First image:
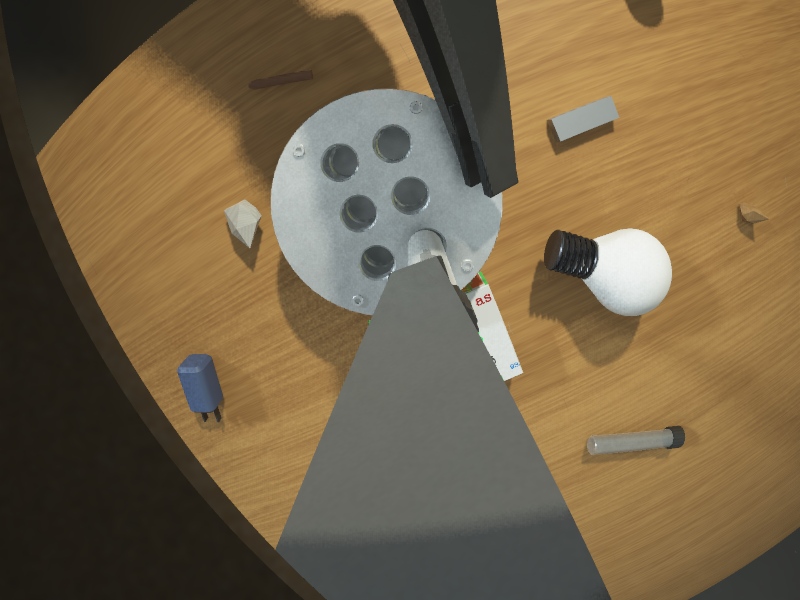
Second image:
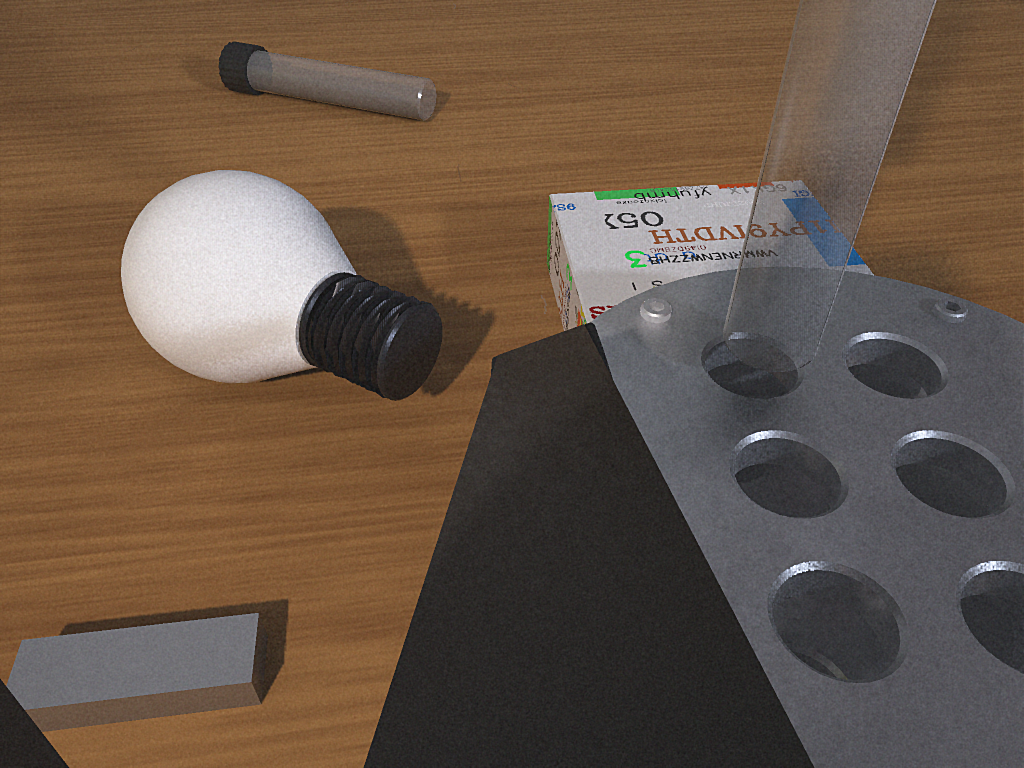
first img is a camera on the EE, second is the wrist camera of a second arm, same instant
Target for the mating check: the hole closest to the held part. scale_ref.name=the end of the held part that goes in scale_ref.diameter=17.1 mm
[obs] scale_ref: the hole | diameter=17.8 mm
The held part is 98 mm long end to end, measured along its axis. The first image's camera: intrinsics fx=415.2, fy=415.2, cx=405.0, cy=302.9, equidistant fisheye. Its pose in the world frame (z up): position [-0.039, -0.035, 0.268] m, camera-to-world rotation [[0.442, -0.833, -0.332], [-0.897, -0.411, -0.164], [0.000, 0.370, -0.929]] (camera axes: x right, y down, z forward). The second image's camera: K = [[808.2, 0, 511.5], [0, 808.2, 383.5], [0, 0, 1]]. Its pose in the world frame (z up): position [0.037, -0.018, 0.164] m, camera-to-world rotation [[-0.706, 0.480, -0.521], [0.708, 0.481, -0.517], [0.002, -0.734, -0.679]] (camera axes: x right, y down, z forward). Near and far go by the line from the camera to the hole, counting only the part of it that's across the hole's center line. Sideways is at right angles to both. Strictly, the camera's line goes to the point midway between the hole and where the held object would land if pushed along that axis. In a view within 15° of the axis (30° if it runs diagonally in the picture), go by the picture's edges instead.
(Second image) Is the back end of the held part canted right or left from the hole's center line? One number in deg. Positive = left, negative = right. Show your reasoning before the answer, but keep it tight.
Leading end at (768, 344)
50 mm back along its center line: (843, 79)
If it were straight, that would be at (843, 79)
The difference has a component of 0.0 px left
At about 7.25 px/mm, that's 0.0 / 7.25 = 0.0 mm
Its back end leans asin(0.0 / 50) = 0° that way
So: 0
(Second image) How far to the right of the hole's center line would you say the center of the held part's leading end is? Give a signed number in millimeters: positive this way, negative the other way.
1.9
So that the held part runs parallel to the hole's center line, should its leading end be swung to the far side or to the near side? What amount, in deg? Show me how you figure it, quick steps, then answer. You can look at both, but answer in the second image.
Leading end at (768, 344)
50 mm back along its center line: (843, 79)
If it were straight, that would be at (843, 79)
The difference has a component of 0.0 px to the near side
At about 2.66 px/mm, that's 0.0 / 2.66 = 0.0 mm
Its back end leans asin(0.0 / 50) = 0° that way
So: 0°
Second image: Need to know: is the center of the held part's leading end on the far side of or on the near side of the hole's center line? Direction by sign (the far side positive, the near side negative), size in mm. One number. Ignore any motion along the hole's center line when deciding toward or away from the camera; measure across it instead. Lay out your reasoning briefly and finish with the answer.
The second image: leading end at (768, 344), hole at (752, 363)
The first image: leading end at (424, 246), hole at (427, 246)
Let g be the gap along the axis, d the offset away from the second image's camera, and s the offset to the right in the second image
s ≈ 1.9 mm
In the second image it looks 4.2 mm out along the axis: 0.77 g + 0.63 d = 4.2
In the first image it looks -0.4 mm out along the axis: 0.25 g + 0.93 d - 0.27 s = -0.4
Solving: g = 6.9 mm, d = -1.7 mm
So: -1.7
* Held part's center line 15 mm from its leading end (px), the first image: (426, 254)
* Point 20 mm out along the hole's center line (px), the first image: (430, 256)
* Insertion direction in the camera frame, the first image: [0.00, -0.37, 0.93]
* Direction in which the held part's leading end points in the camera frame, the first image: [0.00, -0.37, 0.93]
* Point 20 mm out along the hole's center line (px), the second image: (775, 279)
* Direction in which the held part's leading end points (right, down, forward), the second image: [0.00, 0.73, 0.68]
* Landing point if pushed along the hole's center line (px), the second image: (760, 371)
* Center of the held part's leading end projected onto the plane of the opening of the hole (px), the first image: (424, 243)
